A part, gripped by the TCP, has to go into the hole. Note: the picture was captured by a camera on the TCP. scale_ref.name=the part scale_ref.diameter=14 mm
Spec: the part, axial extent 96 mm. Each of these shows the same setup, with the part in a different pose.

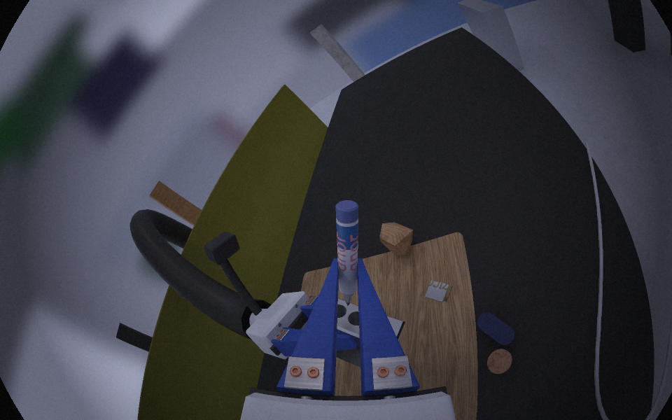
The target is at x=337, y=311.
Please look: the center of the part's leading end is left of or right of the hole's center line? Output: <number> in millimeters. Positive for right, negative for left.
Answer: 9.1

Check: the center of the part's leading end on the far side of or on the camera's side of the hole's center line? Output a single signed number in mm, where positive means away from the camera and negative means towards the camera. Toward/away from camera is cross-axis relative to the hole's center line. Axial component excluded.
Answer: -6.5

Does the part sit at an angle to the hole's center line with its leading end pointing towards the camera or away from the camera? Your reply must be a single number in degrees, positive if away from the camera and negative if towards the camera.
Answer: 0
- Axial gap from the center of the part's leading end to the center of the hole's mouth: 16.9 mm

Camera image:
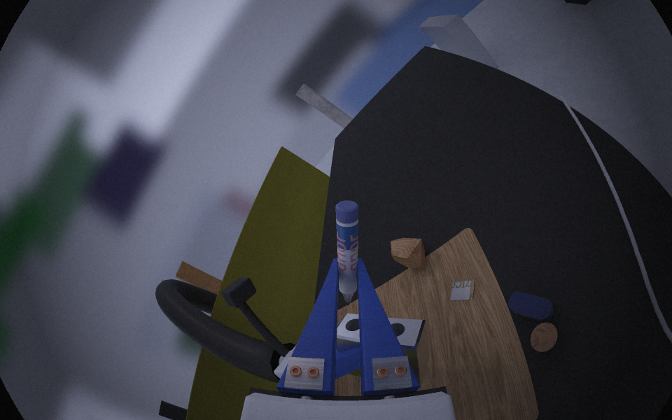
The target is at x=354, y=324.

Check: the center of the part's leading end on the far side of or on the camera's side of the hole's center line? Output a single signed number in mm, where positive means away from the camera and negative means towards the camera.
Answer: 3.7

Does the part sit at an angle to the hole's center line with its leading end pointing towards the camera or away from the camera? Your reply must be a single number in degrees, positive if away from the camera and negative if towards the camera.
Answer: 16
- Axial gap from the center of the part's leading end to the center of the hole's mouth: 21.2 mm

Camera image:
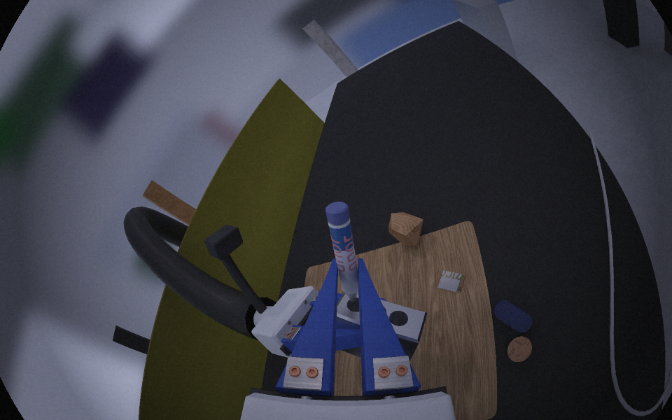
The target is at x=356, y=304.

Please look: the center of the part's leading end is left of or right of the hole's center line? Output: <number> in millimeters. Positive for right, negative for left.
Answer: -1.8

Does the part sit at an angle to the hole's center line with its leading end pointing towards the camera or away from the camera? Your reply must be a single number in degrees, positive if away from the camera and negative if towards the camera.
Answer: 1
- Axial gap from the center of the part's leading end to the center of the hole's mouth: 1.0 mm

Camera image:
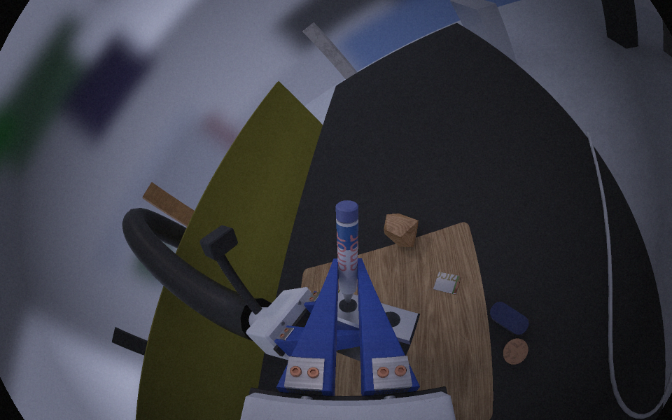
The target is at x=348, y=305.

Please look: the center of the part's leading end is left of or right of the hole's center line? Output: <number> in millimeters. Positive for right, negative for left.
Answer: 0.0

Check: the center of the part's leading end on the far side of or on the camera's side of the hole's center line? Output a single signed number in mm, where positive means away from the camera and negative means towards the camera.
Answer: 0.0

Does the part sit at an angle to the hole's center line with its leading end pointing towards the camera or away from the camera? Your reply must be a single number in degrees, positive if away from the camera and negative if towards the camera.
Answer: 0
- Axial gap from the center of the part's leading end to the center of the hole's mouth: 0.6 mm

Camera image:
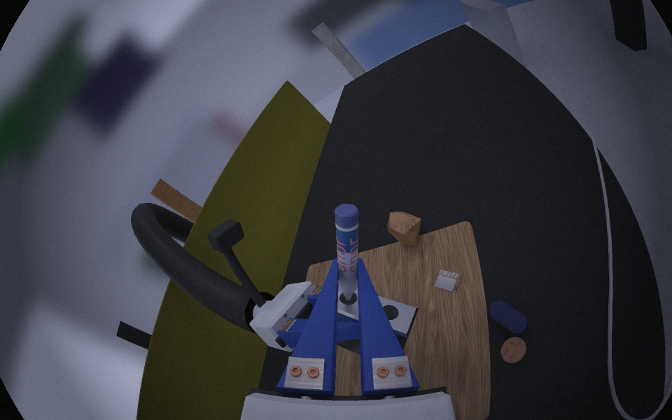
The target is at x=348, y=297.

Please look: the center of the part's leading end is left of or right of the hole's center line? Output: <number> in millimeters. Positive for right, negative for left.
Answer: -0.1

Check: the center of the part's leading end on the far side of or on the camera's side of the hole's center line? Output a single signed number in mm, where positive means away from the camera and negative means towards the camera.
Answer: -5.1

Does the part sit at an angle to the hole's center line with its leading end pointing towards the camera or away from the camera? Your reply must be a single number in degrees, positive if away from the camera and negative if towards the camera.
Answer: 5
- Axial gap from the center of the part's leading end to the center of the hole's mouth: 0.2 mm

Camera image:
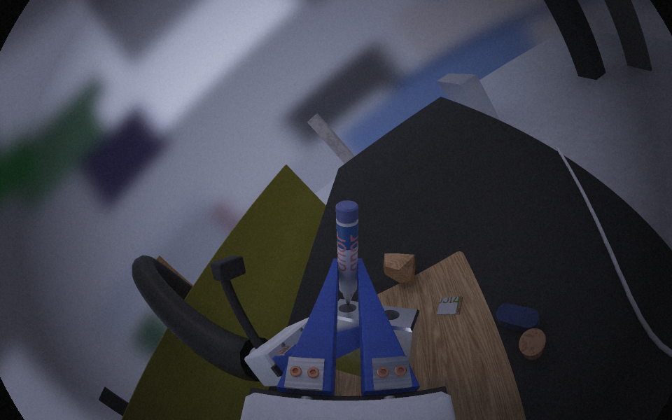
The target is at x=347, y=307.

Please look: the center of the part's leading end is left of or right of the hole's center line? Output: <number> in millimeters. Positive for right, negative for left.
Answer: 0.7

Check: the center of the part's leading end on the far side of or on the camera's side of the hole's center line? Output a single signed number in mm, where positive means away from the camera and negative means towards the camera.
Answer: -2.9

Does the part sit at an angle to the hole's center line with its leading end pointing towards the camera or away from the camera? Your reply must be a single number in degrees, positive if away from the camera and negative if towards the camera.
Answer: 23
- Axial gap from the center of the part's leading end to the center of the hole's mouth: 4.7 mm

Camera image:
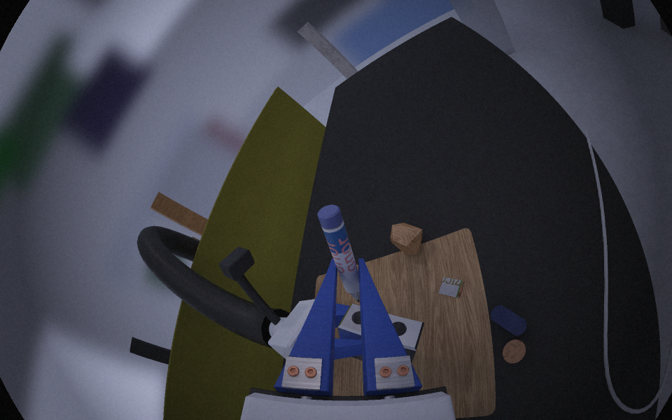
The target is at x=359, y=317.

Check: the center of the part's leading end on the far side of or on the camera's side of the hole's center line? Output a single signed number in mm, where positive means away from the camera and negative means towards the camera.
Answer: -3.0

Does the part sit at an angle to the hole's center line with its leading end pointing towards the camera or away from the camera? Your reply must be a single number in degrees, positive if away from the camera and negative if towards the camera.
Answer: 2
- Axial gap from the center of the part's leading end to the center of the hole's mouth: 30.0 mm

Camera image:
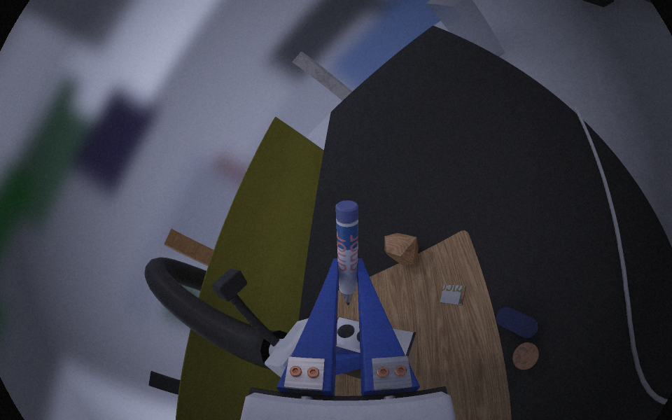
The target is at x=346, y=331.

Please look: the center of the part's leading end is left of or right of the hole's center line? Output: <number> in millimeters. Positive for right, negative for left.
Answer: 8.5

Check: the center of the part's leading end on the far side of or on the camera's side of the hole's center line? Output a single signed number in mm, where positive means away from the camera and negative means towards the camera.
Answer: 6.4

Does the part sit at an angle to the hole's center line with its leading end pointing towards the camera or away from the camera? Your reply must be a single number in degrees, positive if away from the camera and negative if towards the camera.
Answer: 7
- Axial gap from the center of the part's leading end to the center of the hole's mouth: 26.4 mm
